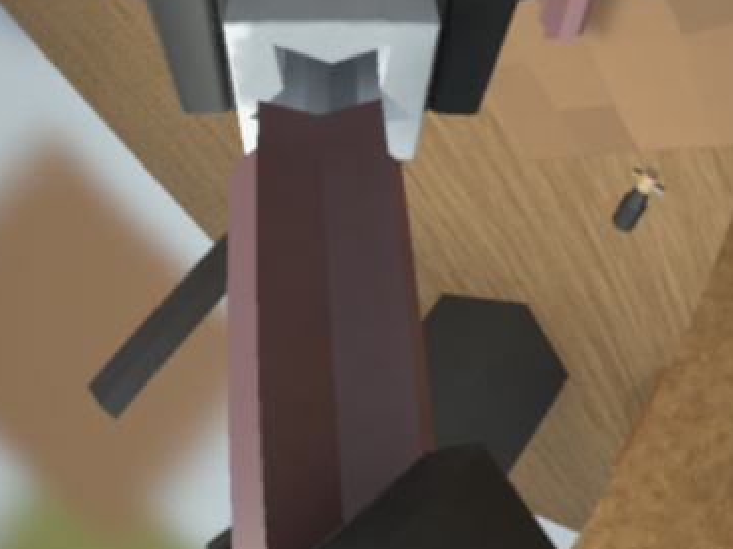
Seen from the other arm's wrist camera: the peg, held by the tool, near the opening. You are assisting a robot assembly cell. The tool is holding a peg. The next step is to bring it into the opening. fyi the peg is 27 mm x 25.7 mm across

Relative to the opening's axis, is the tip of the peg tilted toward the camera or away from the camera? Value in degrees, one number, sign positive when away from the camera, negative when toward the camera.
-3
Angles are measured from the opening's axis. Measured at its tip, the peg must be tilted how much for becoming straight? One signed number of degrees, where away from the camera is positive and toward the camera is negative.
+3°
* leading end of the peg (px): (317, 147)
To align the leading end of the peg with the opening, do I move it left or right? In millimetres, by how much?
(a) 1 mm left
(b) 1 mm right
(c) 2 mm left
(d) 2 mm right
d
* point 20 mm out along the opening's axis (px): (331, 201)
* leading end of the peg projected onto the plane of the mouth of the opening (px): (317, 99)
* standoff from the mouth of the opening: 10 mm
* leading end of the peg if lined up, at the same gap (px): (331, 146)
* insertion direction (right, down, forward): [-0.01, -0.91, 0.41]
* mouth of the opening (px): (331, 99)
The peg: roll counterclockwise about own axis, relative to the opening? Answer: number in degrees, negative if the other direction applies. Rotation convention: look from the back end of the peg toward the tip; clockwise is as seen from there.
-2
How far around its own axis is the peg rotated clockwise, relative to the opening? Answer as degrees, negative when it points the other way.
2
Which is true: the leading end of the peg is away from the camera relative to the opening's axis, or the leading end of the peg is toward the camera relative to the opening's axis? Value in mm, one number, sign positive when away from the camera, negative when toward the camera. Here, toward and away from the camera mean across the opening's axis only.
0
